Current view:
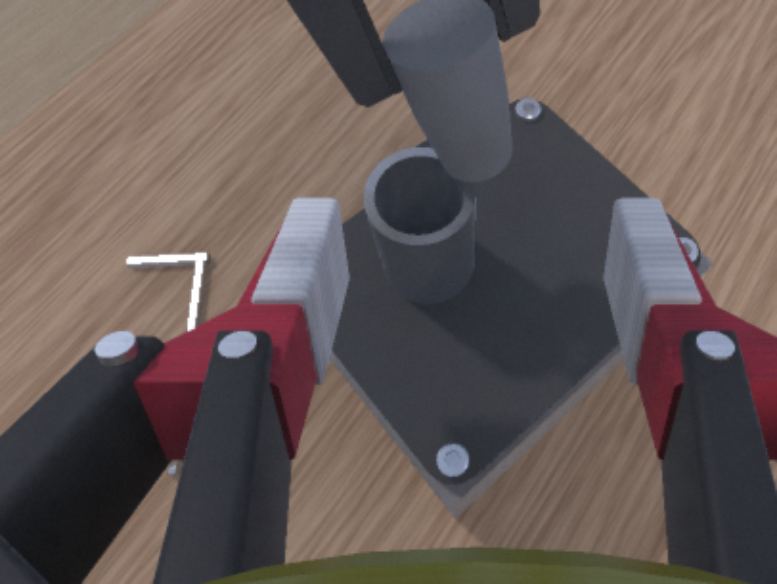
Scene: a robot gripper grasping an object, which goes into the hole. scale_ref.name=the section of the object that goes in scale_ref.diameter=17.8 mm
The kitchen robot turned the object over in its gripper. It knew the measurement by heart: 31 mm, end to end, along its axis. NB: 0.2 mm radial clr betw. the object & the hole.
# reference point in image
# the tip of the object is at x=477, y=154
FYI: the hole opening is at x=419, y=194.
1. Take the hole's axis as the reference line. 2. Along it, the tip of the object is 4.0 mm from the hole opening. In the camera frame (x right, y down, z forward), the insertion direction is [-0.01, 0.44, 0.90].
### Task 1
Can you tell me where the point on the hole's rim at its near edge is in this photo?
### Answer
x=421, y=235

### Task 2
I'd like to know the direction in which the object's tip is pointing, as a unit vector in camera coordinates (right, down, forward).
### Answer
[0.21, 0.56, 0.80]

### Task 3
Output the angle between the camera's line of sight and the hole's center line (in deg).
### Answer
29°

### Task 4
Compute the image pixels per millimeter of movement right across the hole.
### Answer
5.0

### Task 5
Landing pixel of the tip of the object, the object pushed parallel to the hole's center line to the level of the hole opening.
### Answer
x=477, y=164

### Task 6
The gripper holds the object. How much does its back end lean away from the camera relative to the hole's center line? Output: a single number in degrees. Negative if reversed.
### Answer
10

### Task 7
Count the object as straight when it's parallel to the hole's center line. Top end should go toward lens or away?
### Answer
toward

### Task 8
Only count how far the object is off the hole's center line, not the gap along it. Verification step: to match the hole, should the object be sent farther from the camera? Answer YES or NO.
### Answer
NO

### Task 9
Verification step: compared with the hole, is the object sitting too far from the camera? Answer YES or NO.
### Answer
YES

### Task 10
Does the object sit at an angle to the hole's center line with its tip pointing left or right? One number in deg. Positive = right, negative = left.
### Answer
12
